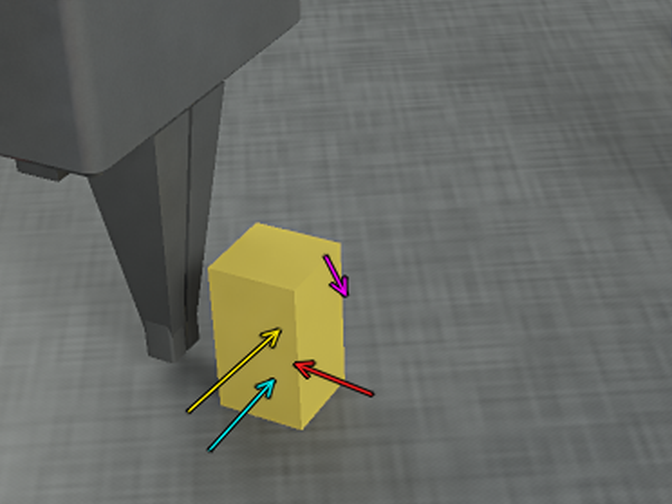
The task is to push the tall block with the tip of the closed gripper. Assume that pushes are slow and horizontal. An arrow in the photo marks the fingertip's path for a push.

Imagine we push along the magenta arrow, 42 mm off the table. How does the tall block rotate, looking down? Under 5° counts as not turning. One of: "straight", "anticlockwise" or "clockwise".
clockwise
